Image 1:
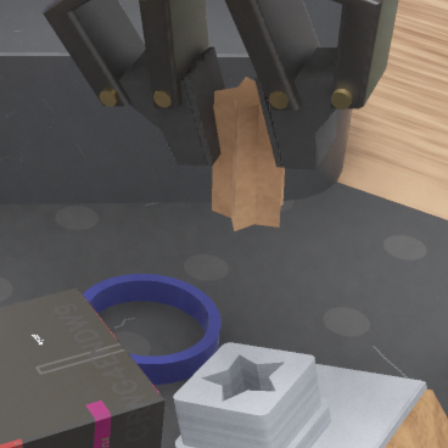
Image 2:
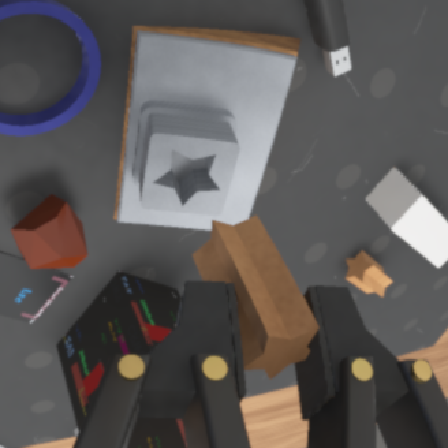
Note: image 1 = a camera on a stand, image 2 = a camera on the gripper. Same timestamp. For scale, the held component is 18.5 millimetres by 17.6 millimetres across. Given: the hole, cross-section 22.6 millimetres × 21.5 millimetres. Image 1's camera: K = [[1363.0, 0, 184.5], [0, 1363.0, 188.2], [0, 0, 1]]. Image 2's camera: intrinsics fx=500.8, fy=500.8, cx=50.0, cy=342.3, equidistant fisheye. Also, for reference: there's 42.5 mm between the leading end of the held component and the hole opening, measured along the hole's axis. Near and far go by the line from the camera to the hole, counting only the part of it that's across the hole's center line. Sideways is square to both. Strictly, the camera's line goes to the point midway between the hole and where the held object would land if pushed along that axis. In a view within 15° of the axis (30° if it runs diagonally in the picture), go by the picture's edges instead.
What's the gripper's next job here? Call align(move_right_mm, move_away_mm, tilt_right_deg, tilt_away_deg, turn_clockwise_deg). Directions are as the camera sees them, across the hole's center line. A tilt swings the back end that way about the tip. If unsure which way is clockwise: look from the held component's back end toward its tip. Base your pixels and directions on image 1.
align(-8.5, -7.2, -10, 7, 5)
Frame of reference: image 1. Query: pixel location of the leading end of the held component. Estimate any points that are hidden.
x=250, y=213
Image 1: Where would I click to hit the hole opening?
x=244, y=377
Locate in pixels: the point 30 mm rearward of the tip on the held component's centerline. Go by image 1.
x=254, y=106
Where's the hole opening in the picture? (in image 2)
x=188, y=177
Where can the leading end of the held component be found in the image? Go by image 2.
x=229, y=241
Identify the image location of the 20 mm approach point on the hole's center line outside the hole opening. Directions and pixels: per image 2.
x=196, y=216
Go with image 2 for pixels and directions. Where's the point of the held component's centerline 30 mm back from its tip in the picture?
x=277, y=341
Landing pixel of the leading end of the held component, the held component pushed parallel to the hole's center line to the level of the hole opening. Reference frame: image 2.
x=204, y=149
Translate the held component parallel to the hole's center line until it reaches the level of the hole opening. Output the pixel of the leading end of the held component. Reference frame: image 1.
x=274, y=357
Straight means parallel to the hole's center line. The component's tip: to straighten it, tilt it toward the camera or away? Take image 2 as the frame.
Away, by 5.1°.
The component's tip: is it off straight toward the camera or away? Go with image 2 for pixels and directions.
Toward, by 5.1°.
